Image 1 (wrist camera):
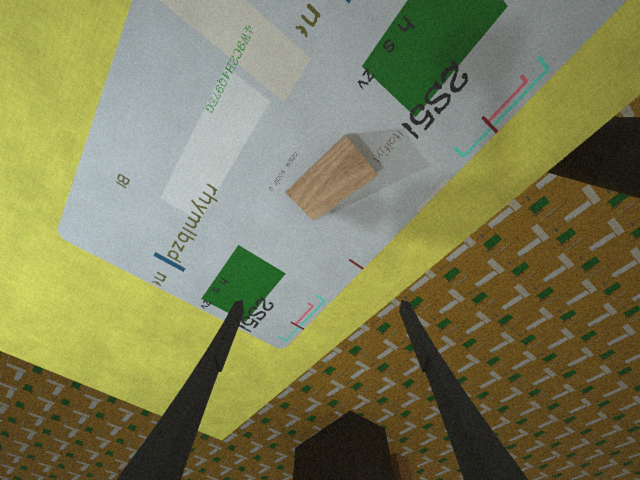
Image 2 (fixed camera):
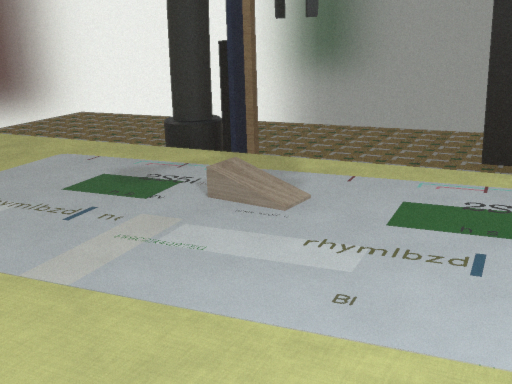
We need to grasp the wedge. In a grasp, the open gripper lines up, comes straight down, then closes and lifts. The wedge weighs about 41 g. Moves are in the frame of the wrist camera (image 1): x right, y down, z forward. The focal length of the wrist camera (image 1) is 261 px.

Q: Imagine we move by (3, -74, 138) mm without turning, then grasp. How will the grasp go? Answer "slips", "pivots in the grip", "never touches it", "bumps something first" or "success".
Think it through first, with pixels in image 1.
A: Open fingertips: (282, 209) and (364, 208)
Their height above the table: 6 mm
Way in: clear.
The fingers overlap it by 6 mm from their tips.
They meet a corner or a slope.
That's too steep for friction to hold.
Answer: slips
